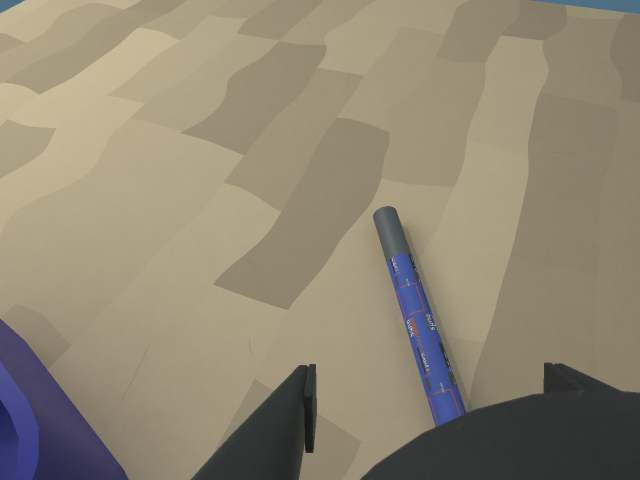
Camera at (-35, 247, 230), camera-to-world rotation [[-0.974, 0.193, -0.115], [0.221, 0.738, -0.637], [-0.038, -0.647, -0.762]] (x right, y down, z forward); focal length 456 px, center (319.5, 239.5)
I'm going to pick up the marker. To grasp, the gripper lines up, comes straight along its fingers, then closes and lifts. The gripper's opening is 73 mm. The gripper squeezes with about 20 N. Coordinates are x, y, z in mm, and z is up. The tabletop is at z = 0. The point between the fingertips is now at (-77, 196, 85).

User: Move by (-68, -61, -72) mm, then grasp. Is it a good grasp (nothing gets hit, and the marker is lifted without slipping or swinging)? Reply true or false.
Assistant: false
